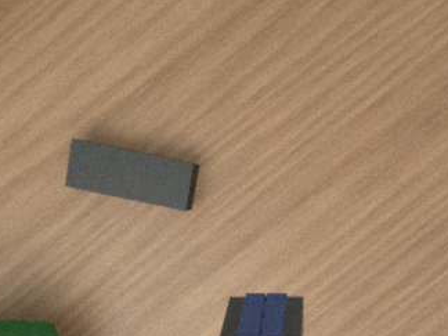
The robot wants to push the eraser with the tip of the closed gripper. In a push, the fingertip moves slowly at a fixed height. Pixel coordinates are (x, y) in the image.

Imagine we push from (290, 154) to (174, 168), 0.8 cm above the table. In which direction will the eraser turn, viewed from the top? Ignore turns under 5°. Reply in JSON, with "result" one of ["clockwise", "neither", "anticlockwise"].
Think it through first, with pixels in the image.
In the image, it goes mostly left.
The center of mass is at (133, 175).
The push's line passes through the center of mass.
Pushing left, through the center of mass, slides it with almost no turn.
Answer: {"result": "neither"}
